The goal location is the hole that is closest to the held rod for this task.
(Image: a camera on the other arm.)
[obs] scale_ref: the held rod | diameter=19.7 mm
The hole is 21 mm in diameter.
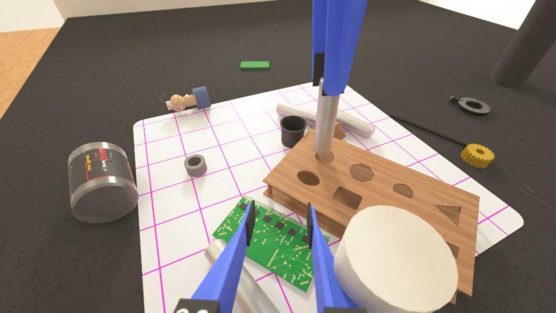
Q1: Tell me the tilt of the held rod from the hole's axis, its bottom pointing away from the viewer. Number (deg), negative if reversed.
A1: -5.1

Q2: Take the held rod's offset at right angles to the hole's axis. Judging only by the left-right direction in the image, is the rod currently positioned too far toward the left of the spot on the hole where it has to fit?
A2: Yes

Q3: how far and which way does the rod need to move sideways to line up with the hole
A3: 4.6 mm right

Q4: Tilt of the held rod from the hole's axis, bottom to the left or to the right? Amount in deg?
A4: 3.2° right

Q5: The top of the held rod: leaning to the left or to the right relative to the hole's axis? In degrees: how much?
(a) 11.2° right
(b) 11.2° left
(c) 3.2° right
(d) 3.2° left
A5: d
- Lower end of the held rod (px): (321, 150)
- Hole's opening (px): (324, 156)
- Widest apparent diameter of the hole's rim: 19 px
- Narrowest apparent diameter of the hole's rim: 13 px
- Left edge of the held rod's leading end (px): (314, 149)
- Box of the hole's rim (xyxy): [315, 149, 334, 162]
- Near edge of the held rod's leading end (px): (320, 154)
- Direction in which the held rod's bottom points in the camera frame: [0.01, 0.78, 0.63]
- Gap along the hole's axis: 7.8 mm
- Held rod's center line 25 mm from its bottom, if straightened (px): (325, 132)
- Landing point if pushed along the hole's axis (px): (320, 155)
